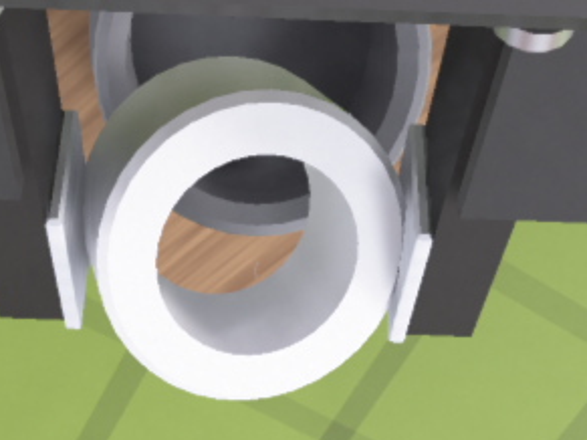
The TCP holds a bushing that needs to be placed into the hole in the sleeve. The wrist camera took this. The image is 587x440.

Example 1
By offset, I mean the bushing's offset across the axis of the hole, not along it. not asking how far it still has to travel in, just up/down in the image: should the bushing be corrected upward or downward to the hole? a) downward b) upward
b
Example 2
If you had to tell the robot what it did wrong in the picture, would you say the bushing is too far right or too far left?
I'd say it's too far left.
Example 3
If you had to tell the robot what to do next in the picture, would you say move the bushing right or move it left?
I'd say move it right.
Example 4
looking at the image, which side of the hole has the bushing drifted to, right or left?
left
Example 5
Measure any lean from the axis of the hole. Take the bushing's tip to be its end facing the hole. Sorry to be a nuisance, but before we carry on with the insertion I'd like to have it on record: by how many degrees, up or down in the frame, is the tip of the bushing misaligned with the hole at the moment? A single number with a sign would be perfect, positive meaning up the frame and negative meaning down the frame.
+2°
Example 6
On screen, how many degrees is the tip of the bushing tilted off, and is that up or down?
2°, up
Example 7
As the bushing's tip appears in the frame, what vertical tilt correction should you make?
Tip tilted down
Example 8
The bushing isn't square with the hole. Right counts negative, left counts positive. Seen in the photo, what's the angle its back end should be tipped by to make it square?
10°
